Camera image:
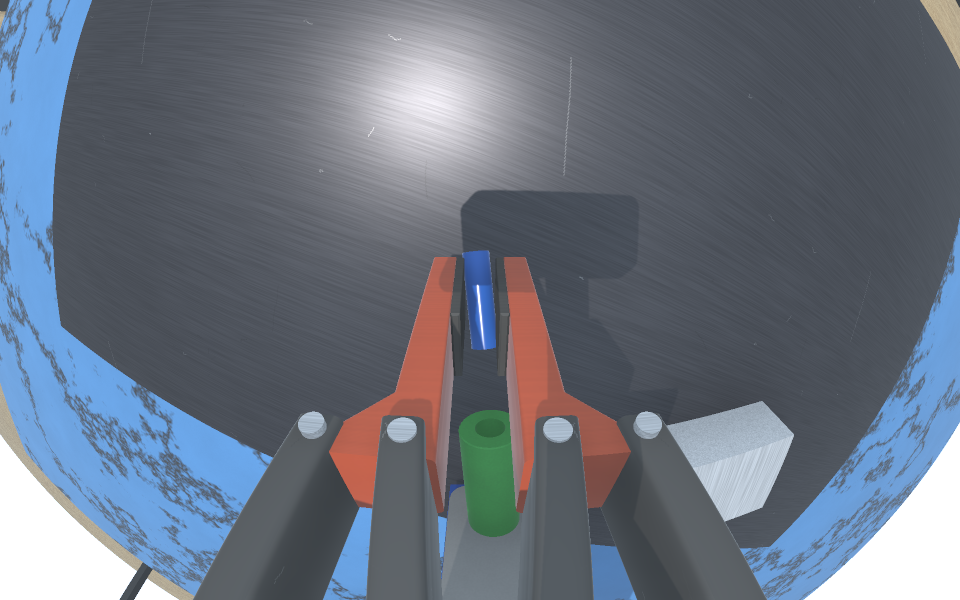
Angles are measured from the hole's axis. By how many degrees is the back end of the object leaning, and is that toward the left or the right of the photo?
3°, toward the left.
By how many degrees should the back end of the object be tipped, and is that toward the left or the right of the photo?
3°, toward the right.
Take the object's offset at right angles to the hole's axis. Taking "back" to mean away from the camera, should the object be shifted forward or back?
back
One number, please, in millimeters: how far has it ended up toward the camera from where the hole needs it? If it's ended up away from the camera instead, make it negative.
+0.9 mm
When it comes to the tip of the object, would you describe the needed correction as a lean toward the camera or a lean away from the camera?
Away
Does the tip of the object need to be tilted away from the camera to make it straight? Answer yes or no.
yes
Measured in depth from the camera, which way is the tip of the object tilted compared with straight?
Toward the camera
